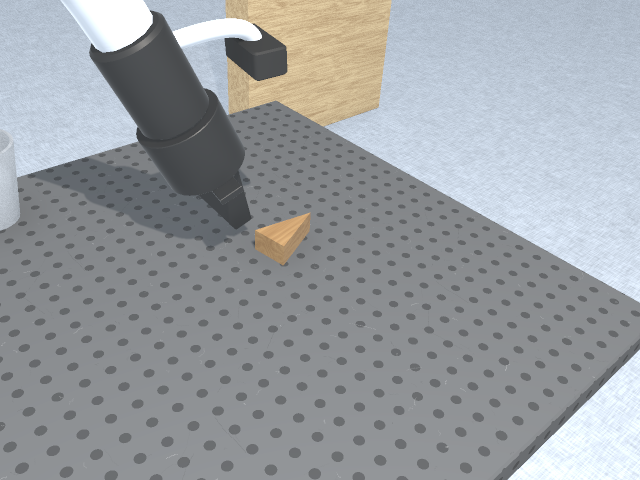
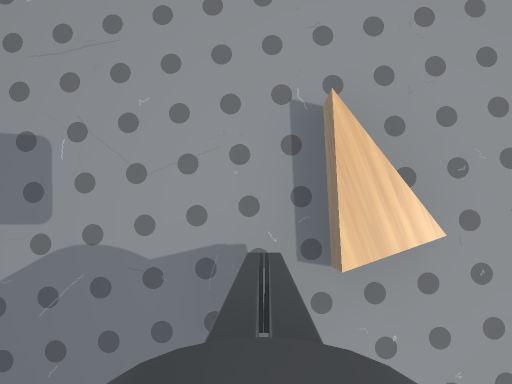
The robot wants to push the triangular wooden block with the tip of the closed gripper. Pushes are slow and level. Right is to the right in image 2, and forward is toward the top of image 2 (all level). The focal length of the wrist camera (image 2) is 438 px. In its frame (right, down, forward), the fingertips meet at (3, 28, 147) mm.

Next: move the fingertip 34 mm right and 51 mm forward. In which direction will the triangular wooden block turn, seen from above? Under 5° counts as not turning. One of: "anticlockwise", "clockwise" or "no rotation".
clockwise
